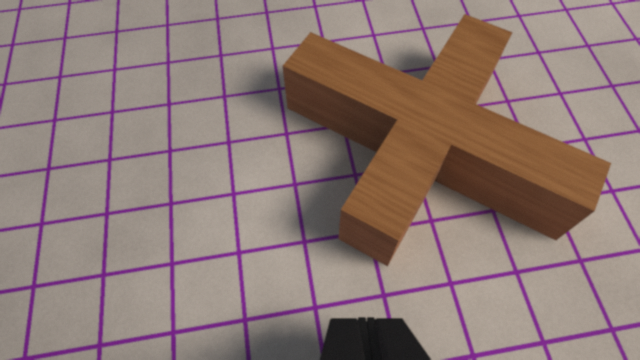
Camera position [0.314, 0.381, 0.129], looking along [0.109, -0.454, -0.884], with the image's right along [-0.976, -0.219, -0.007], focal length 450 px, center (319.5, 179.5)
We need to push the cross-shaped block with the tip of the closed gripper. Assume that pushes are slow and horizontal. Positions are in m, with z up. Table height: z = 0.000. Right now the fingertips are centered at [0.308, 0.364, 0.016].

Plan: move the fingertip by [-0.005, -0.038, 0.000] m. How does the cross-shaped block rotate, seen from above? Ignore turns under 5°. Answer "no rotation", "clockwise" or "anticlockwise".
no rotation

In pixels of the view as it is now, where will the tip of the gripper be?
[407, 206]
